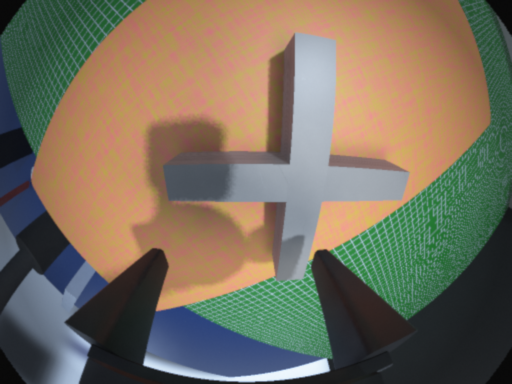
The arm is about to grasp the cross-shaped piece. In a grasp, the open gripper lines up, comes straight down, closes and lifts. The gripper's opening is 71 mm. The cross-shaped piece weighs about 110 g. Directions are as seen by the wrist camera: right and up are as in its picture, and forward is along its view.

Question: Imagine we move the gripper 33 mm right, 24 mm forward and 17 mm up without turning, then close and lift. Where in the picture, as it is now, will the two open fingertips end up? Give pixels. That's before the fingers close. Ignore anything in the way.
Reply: [236, 218] and [351, 215]

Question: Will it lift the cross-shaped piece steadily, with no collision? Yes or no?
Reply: Yes

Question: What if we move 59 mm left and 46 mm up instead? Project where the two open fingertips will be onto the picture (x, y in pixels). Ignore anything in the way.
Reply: [87, 169] and [188, 162]

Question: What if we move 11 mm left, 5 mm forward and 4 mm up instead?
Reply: [151, 245] and [288, 249]

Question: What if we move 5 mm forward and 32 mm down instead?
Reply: [178, 306] and [304, 307]

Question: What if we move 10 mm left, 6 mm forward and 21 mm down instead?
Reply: [159, 286] and [287, 291]
